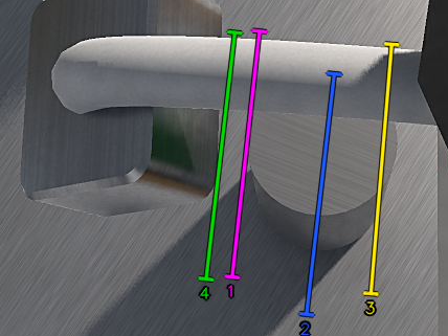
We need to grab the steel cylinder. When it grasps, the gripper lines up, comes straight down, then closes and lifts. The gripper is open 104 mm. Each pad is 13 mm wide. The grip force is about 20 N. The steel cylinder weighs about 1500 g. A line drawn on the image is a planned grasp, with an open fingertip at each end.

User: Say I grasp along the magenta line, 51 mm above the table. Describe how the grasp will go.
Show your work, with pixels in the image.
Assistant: Open fingertips: [232, 276] and [259, 31]
Way in: clear.
The fingers overlap it by 20 mm from their tips.
They meet a corner or a slope.
That's too steep for friction to hold.
Answer: It slips out as the fingers close.
